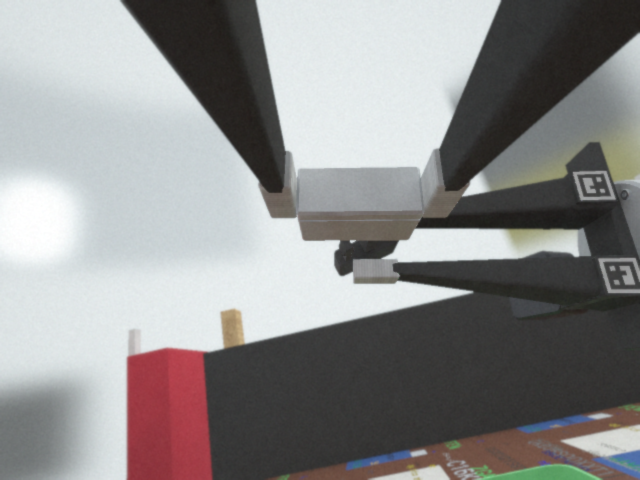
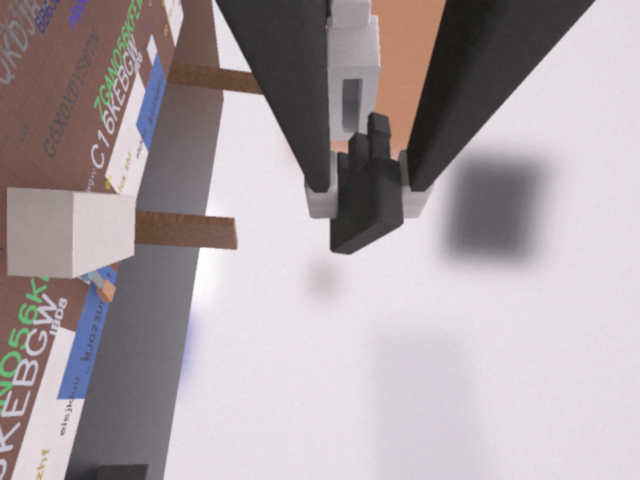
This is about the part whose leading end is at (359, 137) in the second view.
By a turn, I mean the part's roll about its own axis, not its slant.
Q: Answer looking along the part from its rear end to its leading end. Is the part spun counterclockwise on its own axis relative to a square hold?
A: No
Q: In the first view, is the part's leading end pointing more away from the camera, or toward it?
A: Toward
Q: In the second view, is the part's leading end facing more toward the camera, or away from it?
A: Away
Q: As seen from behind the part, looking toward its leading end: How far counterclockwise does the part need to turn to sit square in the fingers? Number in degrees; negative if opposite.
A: 25.5
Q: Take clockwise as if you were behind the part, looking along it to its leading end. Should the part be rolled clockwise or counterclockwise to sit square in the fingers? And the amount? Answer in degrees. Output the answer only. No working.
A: 25.5 degrees counterclockwise
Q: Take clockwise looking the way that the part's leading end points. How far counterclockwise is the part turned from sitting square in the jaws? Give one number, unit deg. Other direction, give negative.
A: -25.5
